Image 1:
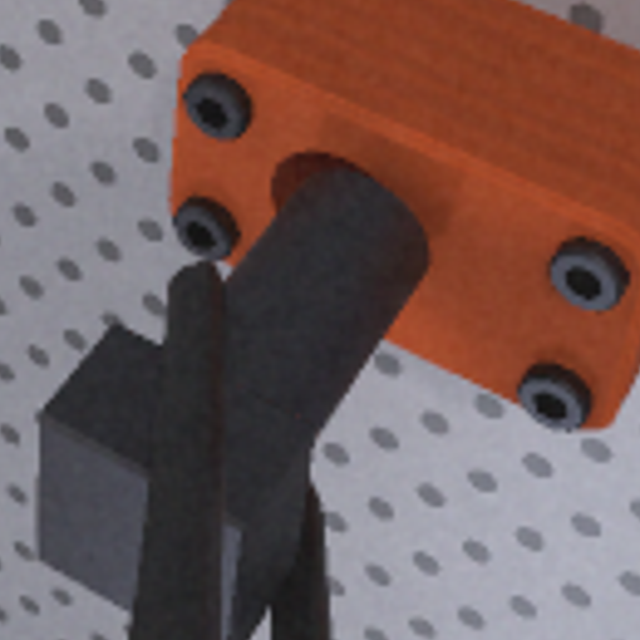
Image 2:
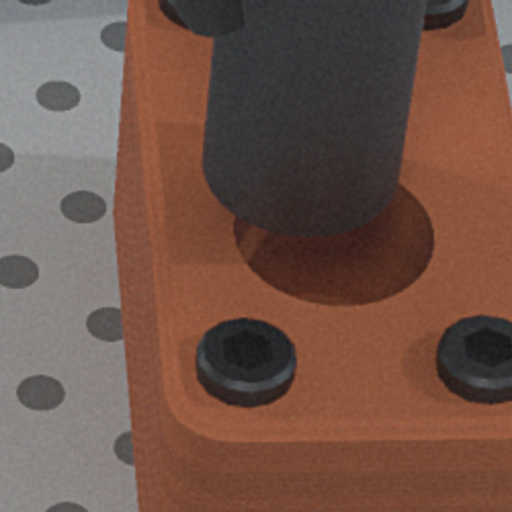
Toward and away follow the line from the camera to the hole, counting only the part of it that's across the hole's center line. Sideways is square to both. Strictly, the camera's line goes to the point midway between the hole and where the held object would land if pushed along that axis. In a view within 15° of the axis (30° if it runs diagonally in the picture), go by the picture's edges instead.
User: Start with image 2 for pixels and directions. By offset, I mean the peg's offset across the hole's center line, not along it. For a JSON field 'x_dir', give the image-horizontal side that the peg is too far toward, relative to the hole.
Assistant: left

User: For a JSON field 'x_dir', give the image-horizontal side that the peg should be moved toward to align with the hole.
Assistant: right

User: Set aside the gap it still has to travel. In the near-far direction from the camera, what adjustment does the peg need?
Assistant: Move it nearer the camera.

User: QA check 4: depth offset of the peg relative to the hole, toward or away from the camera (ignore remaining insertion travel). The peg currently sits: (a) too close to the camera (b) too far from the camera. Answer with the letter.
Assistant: b
